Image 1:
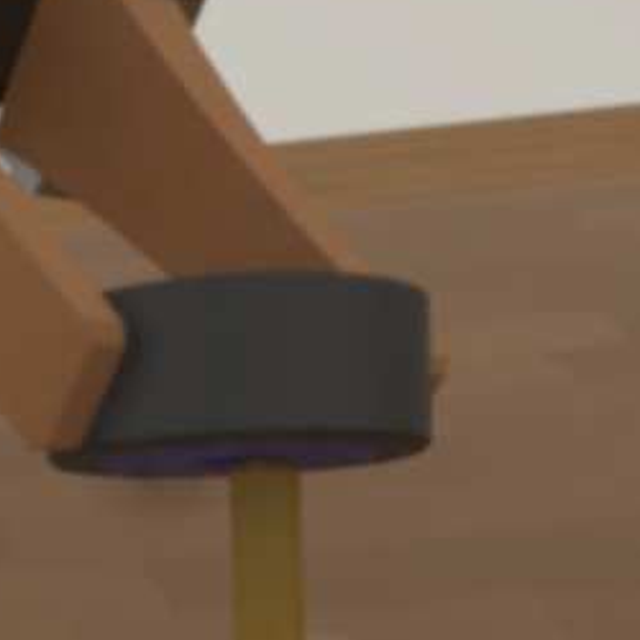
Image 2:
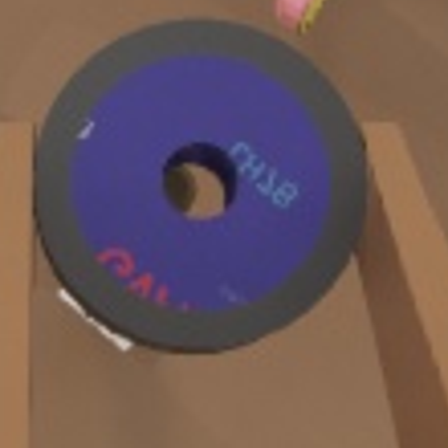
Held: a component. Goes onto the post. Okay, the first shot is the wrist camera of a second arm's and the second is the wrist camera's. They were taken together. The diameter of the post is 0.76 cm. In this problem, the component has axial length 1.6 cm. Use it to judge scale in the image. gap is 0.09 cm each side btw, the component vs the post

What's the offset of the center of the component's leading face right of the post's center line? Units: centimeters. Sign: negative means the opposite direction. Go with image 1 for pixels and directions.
-0.31
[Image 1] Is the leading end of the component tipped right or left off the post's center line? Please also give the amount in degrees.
left, 0.2°
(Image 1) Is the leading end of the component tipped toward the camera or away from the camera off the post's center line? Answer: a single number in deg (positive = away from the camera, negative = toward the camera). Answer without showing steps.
0.2
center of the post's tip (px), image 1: (264, 461)
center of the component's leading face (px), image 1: (235, 460)
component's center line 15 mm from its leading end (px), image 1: (231, 322)
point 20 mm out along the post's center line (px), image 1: (258, 278)
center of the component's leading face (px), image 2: (189, 199)
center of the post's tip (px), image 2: (169, 187)
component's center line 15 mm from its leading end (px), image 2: (200, 181)
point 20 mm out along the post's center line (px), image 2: (181, 161)
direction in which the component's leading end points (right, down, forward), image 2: [0.00, 0.17, 0.98]
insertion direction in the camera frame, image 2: [0.00, 0.17, 0.99]
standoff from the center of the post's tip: 0.03 cm
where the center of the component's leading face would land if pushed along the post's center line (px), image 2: (189, 200)
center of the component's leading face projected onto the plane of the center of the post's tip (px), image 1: (235, 462)
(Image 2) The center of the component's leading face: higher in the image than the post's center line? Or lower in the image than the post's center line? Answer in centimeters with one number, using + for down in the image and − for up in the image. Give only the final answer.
0.17
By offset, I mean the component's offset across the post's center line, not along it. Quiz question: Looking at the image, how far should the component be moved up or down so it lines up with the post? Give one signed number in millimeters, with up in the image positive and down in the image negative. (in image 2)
+1.7 mm
